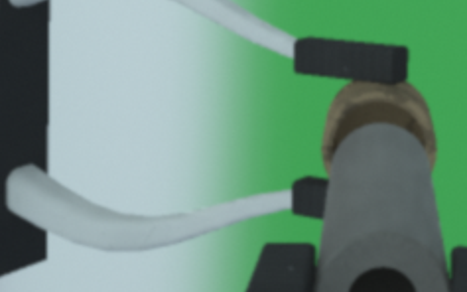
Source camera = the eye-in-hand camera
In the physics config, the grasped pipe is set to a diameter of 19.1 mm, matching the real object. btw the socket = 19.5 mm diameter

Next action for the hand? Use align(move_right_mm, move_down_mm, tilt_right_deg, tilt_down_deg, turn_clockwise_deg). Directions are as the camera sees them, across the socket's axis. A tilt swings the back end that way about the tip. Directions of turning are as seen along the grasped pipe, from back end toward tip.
align(-0.2, 0.1, 0, 0, 0)
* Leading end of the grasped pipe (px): (380, 172)
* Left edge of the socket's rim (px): (332, 149)
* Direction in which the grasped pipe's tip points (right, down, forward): [-0.02, -0.02, 1.00]
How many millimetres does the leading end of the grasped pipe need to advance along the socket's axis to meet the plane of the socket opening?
Unclear when looking along the axis: probably 0 to 24 mm. A look from the side would settle it.
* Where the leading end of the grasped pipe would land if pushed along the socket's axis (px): (380, 148)
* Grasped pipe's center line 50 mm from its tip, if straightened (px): (382, 255)
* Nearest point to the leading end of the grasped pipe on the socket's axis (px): (379, 173)
